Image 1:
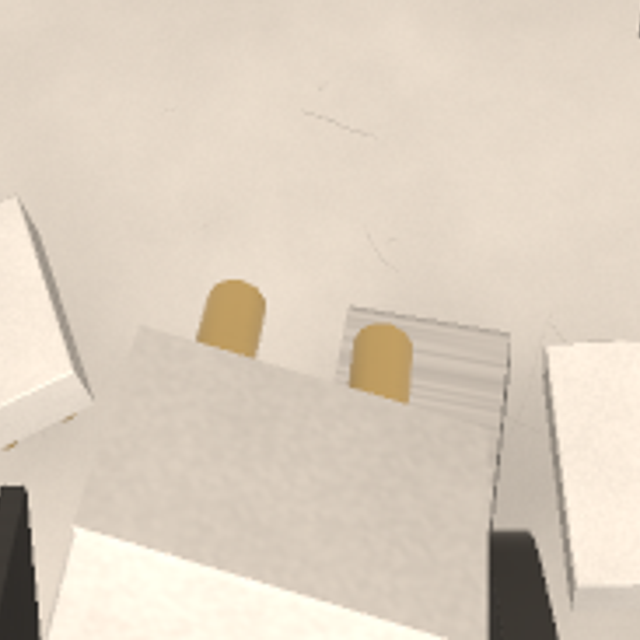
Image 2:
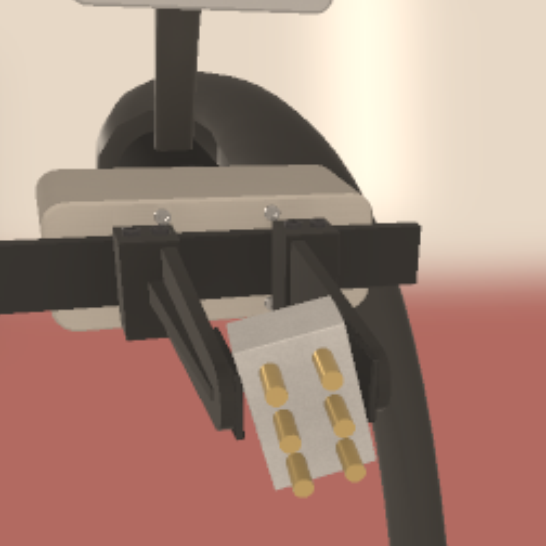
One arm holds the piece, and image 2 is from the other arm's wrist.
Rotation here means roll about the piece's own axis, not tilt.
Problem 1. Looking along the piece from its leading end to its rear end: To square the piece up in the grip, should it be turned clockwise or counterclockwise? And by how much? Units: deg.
Clockwise, 14°
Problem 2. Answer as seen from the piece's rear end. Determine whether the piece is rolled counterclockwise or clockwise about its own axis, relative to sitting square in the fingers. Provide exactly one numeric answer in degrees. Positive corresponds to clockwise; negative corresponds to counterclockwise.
14
